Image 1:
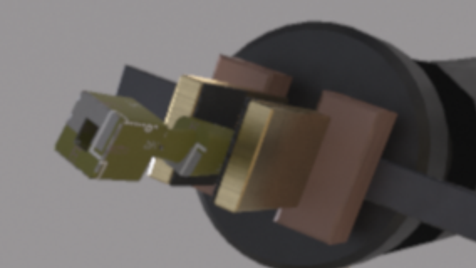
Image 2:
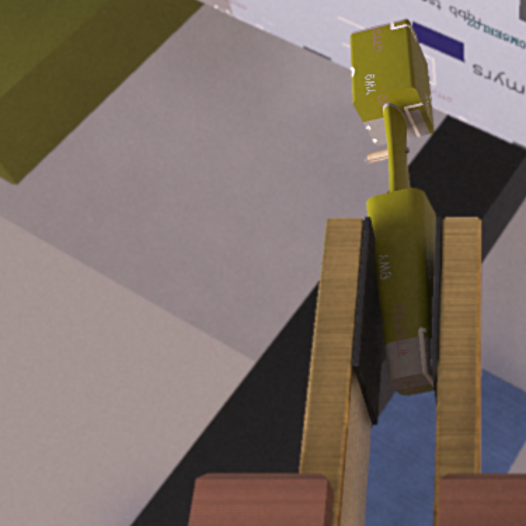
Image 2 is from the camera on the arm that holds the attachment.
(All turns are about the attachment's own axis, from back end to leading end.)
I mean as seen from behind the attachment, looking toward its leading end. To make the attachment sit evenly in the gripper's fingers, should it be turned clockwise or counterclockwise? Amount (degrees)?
clockwise, 12 deg

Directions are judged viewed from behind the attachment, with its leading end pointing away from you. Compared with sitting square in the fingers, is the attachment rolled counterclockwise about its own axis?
yes

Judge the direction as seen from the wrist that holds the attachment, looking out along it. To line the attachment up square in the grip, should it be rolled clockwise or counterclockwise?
clockwise

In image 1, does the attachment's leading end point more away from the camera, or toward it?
toward
